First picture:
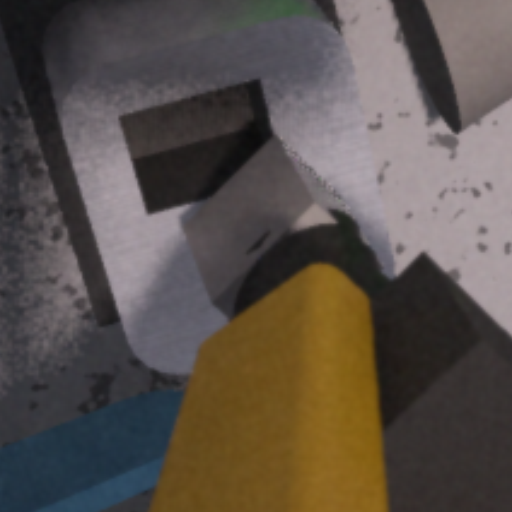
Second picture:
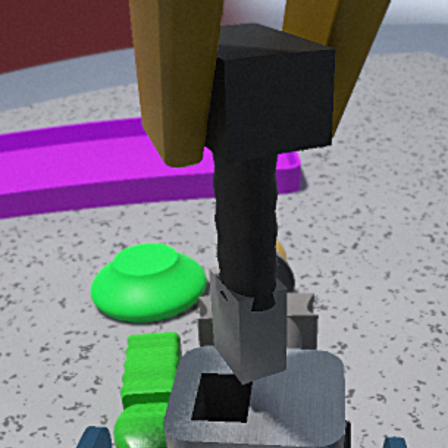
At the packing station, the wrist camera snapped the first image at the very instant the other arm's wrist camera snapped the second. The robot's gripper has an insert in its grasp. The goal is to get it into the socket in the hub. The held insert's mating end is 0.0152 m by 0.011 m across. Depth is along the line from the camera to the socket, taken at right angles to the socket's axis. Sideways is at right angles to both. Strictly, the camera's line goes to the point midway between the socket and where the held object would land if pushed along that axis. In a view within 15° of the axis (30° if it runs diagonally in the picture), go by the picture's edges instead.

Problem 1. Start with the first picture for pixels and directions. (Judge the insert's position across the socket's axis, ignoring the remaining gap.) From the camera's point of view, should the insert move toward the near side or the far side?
Toward the near side.

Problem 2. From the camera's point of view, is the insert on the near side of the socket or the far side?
The far side.

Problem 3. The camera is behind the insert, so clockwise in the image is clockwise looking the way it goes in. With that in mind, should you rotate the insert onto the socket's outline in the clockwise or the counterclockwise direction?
Rotate it in the clockwise direction.

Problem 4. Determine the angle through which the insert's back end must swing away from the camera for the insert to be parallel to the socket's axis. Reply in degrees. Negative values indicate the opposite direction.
0

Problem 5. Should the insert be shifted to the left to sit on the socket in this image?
Yes

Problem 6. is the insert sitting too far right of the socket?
yes

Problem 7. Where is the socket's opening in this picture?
[202, 147]

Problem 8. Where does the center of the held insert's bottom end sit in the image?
[260, 208]

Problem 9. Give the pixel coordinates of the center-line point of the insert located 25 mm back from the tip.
[305, 298]

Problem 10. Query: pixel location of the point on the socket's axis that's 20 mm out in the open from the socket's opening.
[231, 211]

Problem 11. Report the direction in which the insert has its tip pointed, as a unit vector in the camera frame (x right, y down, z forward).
[-0.25, -0.50, 0.83]

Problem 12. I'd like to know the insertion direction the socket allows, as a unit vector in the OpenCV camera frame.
[-0.25, -0.50, 0.83]

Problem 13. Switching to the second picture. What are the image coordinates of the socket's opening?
[223, 396]

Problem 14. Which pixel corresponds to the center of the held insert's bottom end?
[249, 359]

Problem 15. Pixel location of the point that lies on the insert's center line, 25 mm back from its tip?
[246, 264]

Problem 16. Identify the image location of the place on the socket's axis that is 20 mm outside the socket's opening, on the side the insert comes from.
[218, 326]

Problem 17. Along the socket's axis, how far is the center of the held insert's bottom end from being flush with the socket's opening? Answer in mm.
7.9 mm

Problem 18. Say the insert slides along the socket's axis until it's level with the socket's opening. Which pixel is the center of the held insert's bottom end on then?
[250, 386]

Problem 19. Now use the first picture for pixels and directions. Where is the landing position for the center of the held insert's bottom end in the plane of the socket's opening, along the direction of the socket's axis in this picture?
[248, 184]

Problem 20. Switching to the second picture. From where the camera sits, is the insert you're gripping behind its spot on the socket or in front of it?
Behind
